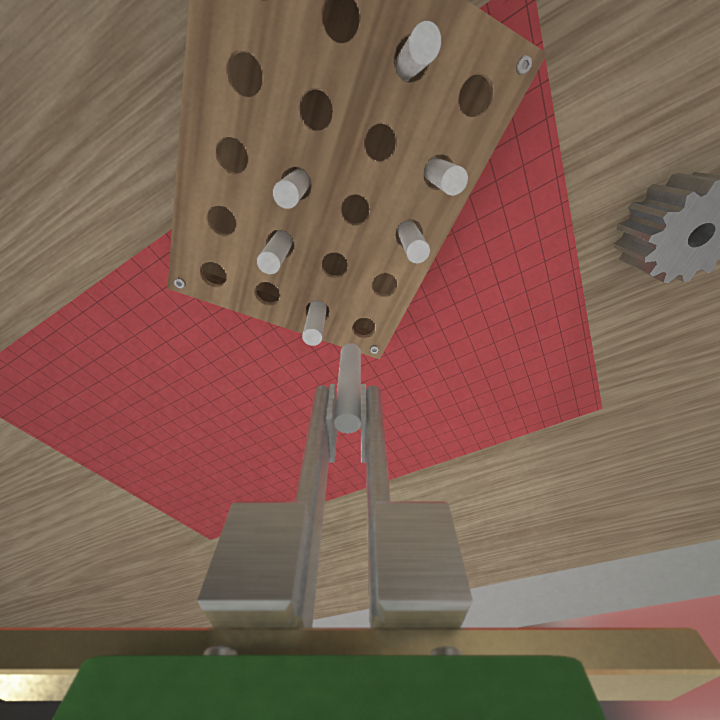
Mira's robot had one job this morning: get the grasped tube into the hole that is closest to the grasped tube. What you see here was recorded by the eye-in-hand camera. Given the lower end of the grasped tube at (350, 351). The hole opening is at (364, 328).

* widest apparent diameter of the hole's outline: 23 px
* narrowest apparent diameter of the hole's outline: 20 px
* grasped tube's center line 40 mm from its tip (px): (347, 413)
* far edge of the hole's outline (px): (364, 337)
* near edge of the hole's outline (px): (364, 318)
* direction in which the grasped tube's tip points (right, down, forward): [0.00, -0.55, 0.84]
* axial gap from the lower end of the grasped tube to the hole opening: 29.7 mm
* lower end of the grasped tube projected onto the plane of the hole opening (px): (351, 318)
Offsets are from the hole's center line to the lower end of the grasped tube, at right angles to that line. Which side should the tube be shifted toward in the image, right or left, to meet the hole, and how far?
Right, 6.5 mm
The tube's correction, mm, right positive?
6.5 mm
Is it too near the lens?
Yes
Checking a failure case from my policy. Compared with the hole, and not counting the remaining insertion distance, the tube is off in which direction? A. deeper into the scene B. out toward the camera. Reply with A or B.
B
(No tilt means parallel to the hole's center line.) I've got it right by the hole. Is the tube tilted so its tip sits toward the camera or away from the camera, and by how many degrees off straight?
Tip away from the camera, 2°
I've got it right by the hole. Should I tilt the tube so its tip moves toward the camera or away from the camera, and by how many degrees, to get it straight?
Tip toward the camera, 2°
